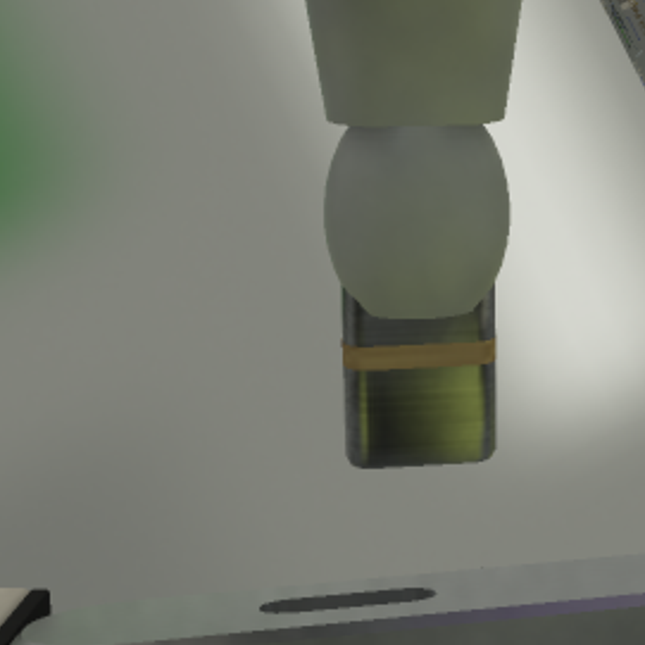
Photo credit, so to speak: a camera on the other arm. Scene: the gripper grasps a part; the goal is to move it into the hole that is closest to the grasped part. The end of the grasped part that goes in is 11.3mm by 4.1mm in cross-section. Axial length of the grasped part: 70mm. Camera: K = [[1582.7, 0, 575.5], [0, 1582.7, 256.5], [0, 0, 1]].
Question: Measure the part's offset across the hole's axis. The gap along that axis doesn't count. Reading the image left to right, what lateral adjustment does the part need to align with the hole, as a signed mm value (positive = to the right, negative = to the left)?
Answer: -5.9 mm
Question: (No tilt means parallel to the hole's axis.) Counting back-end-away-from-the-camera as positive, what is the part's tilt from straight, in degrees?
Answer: -15.7 degrees
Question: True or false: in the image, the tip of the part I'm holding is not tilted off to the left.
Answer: False
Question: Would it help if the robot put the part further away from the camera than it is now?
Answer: No
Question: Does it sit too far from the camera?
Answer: Yes.
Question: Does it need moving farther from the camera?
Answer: No.
